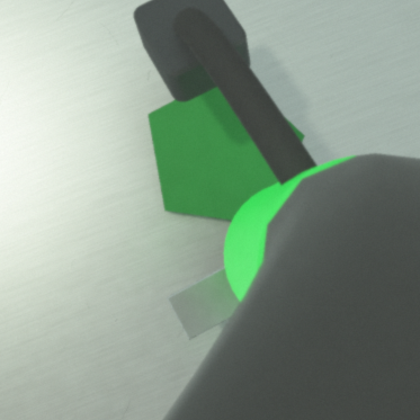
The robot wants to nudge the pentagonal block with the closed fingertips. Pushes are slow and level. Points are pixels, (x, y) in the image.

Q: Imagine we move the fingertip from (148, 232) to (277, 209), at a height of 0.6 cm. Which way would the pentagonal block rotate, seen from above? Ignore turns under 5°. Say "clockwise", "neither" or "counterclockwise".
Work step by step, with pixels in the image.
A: In the image, it goes mostly right.
The center of mass is at (221, 151).
The push's line passes below the center of mass.
Pushing right, below the center of mass, turns it counterclockwise.
Answer: counterclockwise
